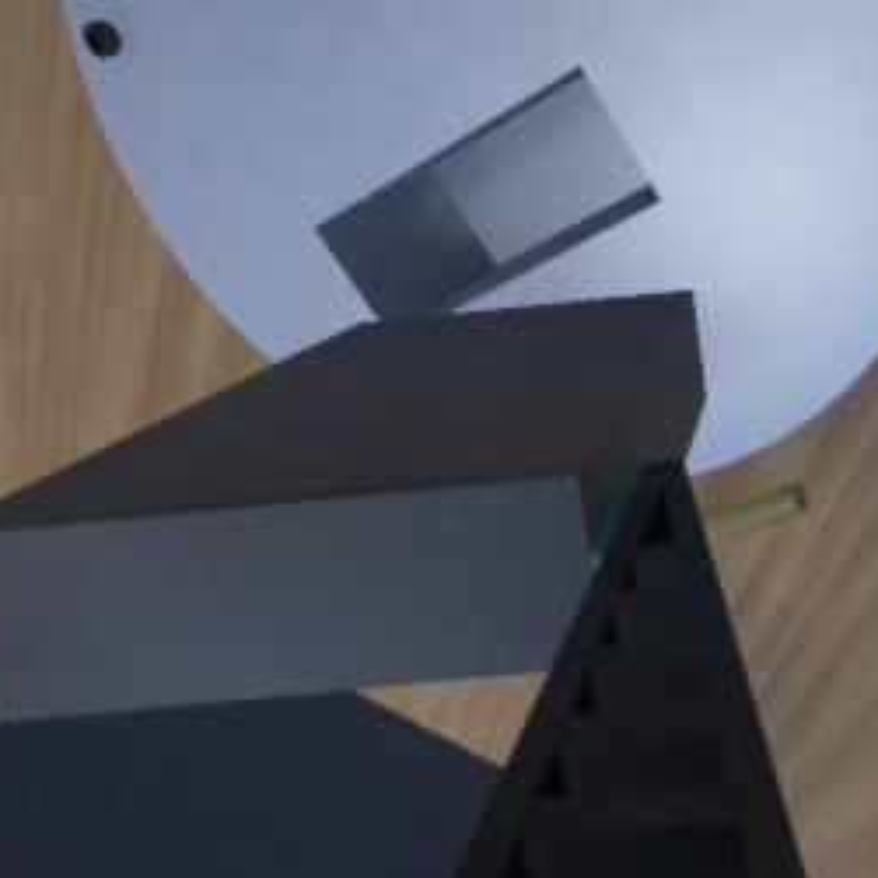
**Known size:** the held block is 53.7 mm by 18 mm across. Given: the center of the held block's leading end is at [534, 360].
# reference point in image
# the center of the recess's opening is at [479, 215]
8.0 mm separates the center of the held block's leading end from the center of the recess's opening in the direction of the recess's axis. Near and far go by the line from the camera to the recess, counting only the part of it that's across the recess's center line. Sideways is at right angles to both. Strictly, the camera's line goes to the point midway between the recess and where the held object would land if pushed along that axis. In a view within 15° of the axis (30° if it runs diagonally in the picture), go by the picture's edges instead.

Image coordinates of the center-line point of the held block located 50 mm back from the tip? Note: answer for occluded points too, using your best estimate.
[426, 462]

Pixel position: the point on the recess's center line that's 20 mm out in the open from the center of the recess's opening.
[411, 258]

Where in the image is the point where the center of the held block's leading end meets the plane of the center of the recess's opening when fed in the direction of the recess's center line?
[556, 339]

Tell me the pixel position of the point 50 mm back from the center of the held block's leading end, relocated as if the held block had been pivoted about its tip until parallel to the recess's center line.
[348, 540]

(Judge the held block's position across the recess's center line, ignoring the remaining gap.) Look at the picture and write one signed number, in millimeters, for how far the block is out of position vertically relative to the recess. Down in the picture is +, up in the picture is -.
+23.4 mm

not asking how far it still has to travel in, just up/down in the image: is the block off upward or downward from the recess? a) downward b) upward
a

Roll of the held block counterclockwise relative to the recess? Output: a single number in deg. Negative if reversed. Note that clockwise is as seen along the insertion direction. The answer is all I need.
-23

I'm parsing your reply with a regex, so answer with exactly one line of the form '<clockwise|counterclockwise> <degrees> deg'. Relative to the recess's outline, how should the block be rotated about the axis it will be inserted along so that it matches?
counterclockwise 23 deg

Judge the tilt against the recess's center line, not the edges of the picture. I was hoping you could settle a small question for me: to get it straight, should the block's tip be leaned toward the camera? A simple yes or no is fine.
Yes

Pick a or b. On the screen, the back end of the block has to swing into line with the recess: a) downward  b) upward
a

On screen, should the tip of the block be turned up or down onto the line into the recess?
up

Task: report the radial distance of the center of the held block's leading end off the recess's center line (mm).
23.8 mm
